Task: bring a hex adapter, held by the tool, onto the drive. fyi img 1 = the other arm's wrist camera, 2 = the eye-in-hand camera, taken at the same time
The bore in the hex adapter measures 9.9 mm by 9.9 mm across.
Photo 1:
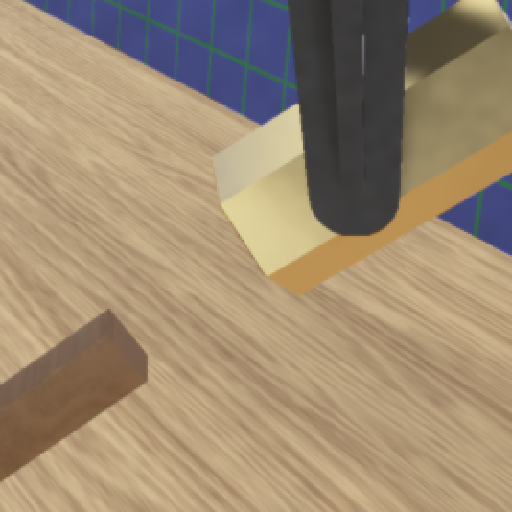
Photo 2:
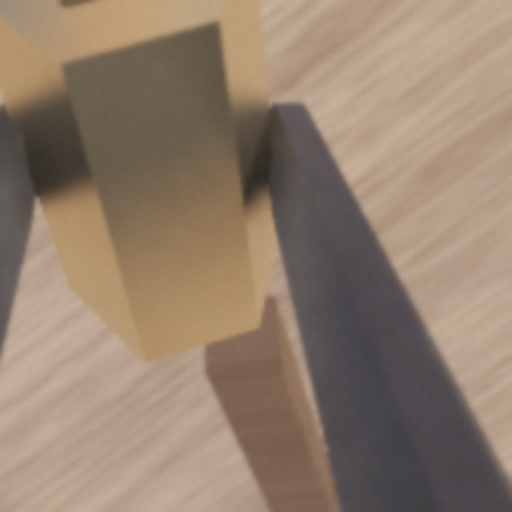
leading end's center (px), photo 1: (253, 227)
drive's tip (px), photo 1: (127, 344)
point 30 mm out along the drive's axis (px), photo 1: (296, 226)
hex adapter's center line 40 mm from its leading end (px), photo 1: (501, 77)
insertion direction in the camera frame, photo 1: [-0.79, 0.58, 0.20]
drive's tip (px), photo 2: (241, 335)
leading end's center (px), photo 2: (176, 258)
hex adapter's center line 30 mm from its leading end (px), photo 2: (137, 74)
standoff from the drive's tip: 24.8 mm
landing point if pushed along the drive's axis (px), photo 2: (220, 358)
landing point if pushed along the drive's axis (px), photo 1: (116, 323)
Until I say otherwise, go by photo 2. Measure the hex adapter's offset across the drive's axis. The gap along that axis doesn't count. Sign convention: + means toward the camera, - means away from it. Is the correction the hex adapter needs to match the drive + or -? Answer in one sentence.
The correction is -.
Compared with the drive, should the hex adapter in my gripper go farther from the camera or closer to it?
It should go farther from the camera.
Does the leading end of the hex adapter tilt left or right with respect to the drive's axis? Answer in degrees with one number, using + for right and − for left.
-6
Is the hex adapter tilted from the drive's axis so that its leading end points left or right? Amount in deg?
left, 6°
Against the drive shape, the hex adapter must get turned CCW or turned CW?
CW
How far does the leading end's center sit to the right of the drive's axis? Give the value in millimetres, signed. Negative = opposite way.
-3.5
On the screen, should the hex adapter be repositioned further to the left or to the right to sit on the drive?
It should be repositioned further to the right.
